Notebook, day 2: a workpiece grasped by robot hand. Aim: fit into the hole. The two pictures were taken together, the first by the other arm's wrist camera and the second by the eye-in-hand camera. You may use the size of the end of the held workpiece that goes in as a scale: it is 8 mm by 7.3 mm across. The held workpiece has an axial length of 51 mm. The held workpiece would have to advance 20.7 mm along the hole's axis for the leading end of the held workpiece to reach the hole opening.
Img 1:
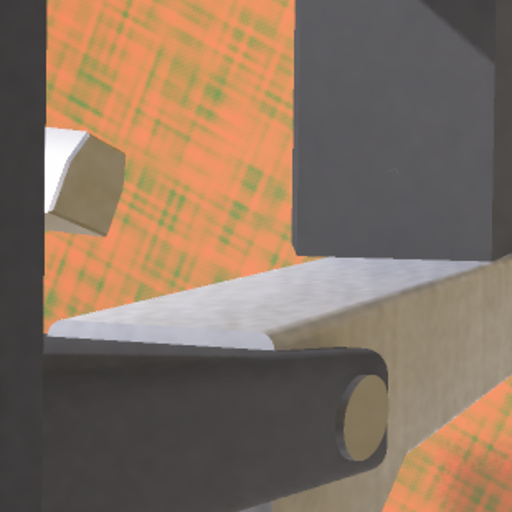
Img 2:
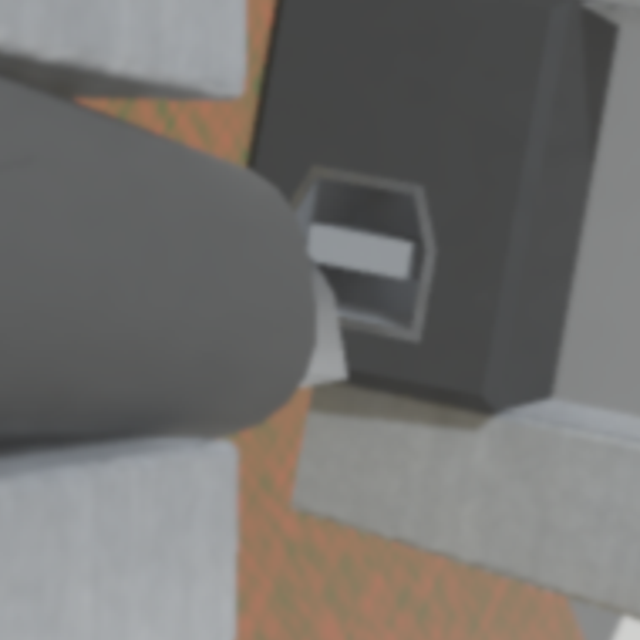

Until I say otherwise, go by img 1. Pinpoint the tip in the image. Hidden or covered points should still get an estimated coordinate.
(95, 183)
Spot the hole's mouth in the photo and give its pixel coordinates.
(347, 146)
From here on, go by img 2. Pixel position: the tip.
(262, 322)
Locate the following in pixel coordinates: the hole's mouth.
(354, 251)
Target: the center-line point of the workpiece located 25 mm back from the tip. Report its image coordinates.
(61, 282)
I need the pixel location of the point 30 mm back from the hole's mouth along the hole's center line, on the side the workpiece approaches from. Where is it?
(162, 244)
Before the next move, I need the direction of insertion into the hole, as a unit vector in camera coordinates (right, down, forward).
[0.14, -0.01, 0.99]
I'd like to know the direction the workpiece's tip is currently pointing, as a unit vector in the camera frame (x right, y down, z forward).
[0.12, 0.07, 0.99]
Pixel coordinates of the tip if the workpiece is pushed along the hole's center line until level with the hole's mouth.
(380, 315)
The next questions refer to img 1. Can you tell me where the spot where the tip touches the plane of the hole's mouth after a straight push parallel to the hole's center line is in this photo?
(334, 189)
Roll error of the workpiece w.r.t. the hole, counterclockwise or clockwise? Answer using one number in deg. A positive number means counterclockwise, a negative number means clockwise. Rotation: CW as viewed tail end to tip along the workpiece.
21
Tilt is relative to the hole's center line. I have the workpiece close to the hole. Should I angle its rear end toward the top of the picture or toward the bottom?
Bottom
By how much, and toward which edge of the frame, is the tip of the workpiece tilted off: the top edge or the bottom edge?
5° toward the bottom edge
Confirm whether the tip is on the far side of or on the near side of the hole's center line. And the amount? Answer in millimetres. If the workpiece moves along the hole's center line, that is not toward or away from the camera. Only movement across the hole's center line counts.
near side, 2.1 mm
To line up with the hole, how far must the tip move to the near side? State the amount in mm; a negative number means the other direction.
-2.1
